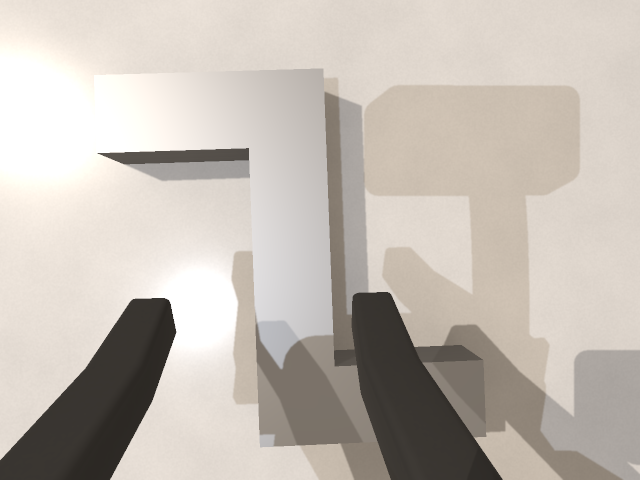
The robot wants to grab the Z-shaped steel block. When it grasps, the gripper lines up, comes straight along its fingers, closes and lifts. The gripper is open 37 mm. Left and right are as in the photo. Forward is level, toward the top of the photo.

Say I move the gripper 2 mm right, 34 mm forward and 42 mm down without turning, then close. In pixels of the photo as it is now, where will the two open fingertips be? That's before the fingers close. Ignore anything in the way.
(219, 178) and (345, 176)

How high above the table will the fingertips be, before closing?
10 mm

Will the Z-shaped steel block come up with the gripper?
Yes
